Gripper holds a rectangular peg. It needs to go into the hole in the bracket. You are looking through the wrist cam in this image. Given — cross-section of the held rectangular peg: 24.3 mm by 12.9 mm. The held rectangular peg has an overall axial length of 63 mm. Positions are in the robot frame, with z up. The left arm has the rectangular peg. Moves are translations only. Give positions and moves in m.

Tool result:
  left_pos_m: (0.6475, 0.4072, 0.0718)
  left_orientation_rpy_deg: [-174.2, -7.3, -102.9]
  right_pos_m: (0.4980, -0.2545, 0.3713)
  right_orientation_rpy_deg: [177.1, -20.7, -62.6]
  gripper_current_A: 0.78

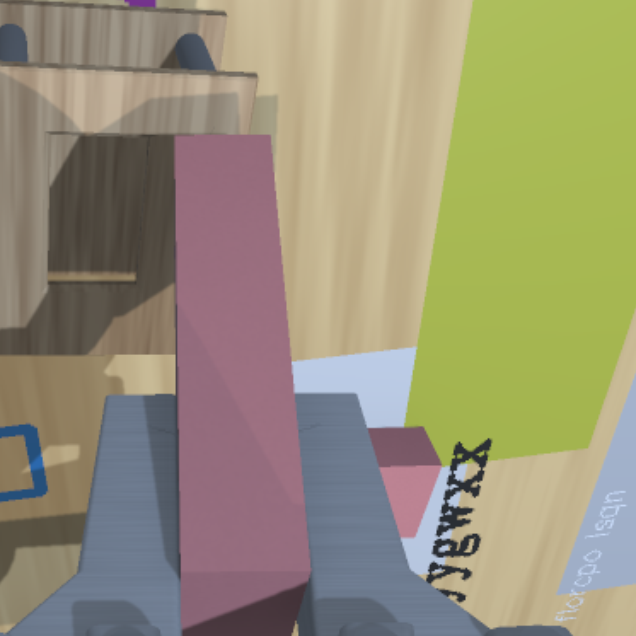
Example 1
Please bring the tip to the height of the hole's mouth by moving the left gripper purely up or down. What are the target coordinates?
(0.6475, 0.4072, 0.0640)
